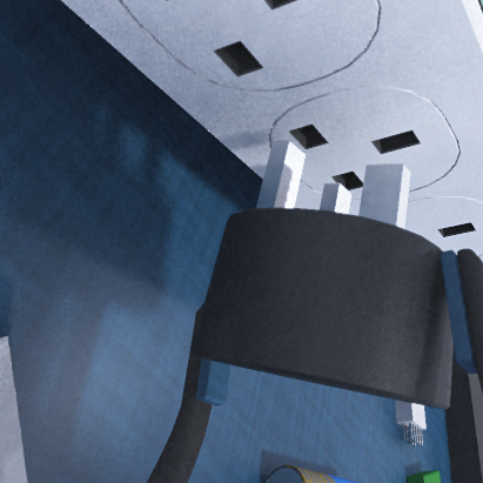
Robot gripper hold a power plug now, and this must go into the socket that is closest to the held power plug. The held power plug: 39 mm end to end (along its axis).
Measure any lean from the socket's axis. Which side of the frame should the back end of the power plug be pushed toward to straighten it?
Right
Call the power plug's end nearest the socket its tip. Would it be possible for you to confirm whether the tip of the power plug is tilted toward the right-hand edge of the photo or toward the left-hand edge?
It is tilted toward the right-hand edge.
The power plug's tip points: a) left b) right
b
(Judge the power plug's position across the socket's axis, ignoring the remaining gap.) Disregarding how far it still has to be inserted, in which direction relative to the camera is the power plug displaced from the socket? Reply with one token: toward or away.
toward
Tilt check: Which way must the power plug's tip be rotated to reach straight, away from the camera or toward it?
The tip must be rotated 10° away from the camera.
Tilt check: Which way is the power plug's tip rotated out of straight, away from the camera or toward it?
The tip is rotated 10° toward the camera.
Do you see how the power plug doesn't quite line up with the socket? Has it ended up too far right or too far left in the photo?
It's ended up too far left.
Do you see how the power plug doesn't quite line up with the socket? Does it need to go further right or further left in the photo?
It needs to go further right.
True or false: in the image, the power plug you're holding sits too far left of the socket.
True
